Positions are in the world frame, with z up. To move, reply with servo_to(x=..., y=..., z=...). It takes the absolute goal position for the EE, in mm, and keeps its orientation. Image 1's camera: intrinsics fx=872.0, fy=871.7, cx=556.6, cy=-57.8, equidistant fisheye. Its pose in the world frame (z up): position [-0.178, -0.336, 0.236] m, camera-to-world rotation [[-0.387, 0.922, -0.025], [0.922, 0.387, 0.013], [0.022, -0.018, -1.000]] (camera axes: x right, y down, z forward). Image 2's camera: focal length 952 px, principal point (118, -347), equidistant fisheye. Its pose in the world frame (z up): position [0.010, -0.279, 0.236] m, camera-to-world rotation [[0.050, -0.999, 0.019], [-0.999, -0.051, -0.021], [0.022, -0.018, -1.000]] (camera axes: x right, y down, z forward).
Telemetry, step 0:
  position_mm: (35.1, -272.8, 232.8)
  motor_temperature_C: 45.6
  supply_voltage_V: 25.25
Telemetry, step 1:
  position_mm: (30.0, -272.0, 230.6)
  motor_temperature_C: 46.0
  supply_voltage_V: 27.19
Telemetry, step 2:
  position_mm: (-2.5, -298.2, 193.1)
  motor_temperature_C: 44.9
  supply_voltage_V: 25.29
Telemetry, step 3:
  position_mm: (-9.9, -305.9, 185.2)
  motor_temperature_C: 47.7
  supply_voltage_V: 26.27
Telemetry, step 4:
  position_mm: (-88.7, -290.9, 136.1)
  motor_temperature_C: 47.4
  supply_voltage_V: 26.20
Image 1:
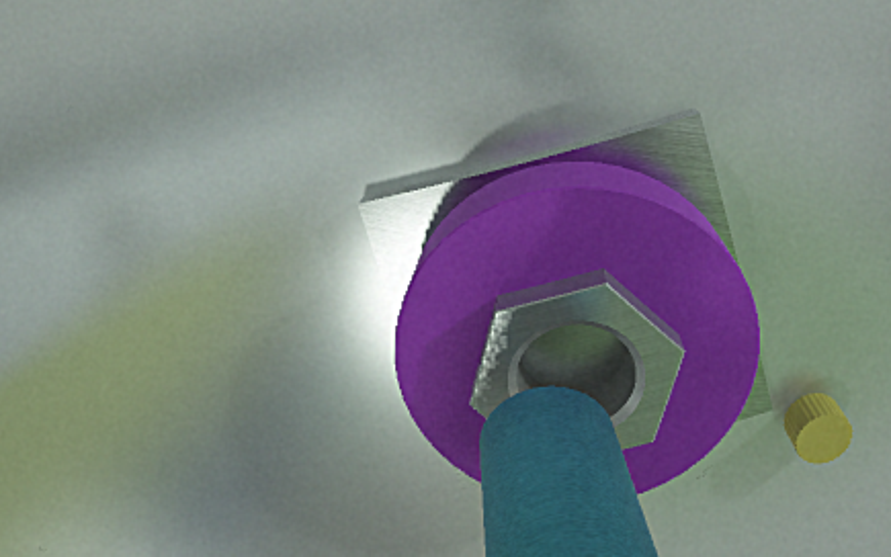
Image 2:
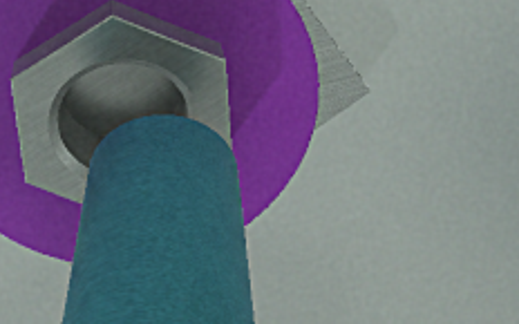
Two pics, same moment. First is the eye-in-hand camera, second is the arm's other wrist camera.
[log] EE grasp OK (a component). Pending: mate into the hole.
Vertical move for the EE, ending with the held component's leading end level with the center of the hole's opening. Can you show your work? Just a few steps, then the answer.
Now at (-88.7, -290.9, 136.1)
Move by (0.0, 0.0, -28.3)
x: -88.7 + 0.0 = -88.7
y: -290.9 + 0.0 = -290.9
z: 136.1 - 28.3 = 107.8
So: servo_to(x=-88.7, y=-290.9, z=107.8)
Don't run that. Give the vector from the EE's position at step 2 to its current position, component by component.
(-86.2, 7.3, -57.0)
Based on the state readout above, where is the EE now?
(-88.7, -290.9, 136.1)
